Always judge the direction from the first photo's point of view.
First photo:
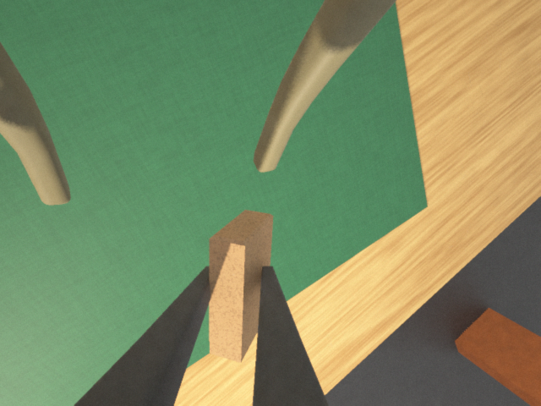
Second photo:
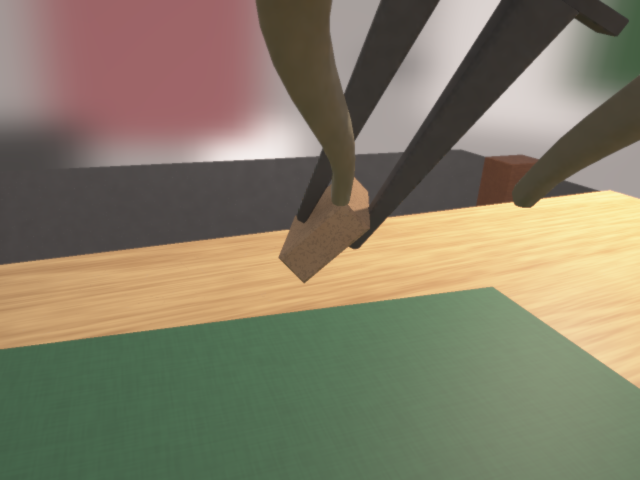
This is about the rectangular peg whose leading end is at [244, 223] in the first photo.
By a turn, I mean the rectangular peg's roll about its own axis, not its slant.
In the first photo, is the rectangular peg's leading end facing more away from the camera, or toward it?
Toward
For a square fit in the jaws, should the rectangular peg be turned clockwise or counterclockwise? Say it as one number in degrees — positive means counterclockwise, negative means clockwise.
17.9
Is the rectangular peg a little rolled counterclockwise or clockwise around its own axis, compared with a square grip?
Clockwise
